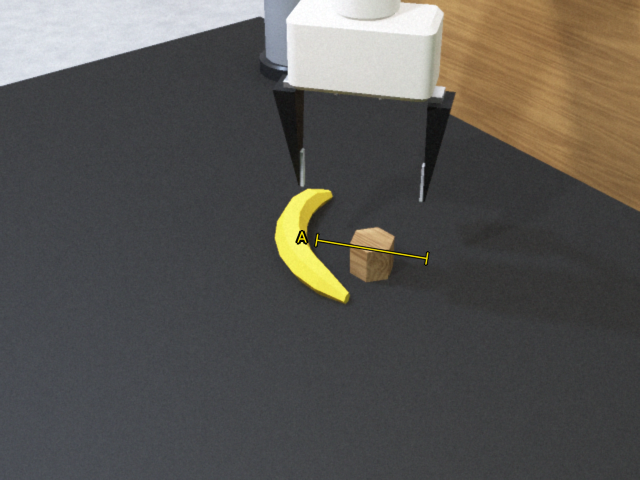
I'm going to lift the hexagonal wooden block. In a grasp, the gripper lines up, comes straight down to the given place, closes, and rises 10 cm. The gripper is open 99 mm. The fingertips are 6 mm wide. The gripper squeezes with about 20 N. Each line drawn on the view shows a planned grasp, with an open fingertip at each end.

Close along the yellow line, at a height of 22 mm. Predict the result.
It's held firmly, and lifts cleanly.
